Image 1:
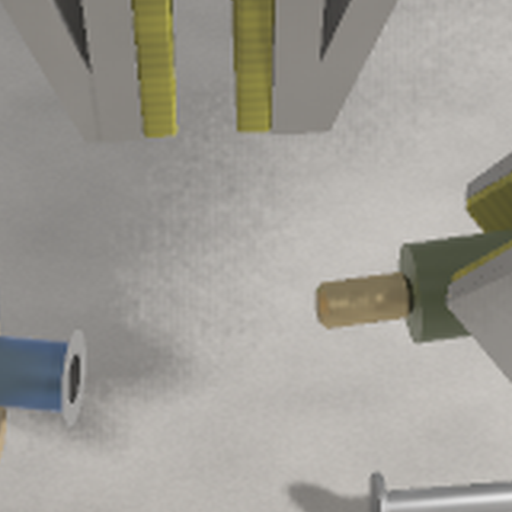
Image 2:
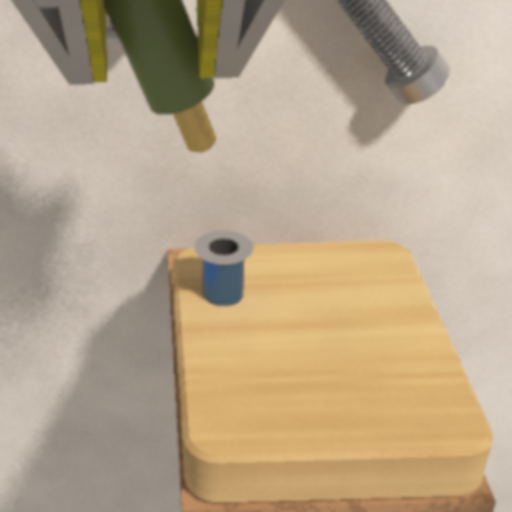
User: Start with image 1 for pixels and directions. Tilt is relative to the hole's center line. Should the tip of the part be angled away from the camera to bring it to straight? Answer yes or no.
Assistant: yes

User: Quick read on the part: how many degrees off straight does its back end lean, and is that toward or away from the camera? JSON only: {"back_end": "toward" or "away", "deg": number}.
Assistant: {"back_end": "away", "deg": 15}

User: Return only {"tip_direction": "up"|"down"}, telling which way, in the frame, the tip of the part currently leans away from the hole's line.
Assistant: {"tip_direction": "down"}

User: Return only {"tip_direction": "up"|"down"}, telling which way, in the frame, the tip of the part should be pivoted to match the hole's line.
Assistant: {"tip_direction": "up"}

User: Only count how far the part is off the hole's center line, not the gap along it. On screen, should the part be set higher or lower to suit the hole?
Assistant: lower

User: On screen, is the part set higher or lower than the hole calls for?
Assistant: higher

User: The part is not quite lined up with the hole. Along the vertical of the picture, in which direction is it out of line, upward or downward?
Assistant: Upward

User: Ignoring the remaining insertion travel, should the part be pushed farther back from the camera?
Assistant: Yes.
